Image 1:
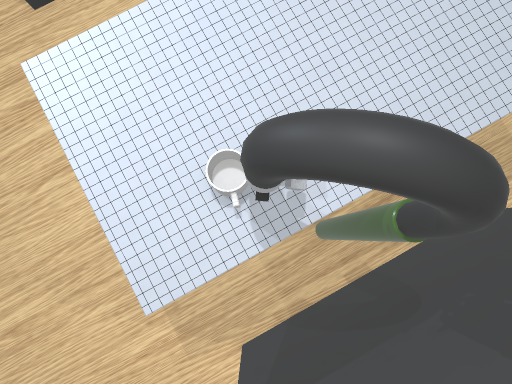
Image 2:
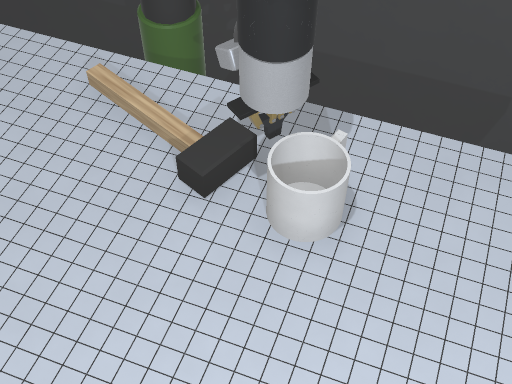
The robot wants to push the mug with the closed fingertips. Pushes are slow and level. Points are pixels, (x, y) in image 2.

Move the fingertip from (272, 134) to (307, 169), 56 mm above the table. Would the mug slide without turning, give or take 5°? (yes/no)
yes
